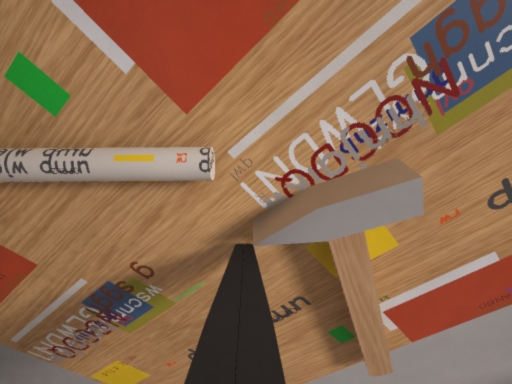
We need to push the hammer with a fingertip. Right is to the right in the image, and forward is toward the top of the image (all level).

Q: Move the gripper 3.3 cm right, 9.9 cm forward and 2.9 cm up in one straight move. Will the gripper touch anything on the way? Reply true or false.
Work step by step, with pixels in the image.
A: Path of the gripper's tip: (244, 248) to (341, 74)
Height above the table: 0.5 cm to 3.4 cm
After 1.2 cm, a finger hits the hammer at (252, 245).
Answer: true

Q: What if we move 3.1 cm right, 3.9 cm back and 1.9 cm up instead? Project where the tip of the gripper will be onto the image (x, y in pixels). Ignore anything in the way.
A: (294, 316)
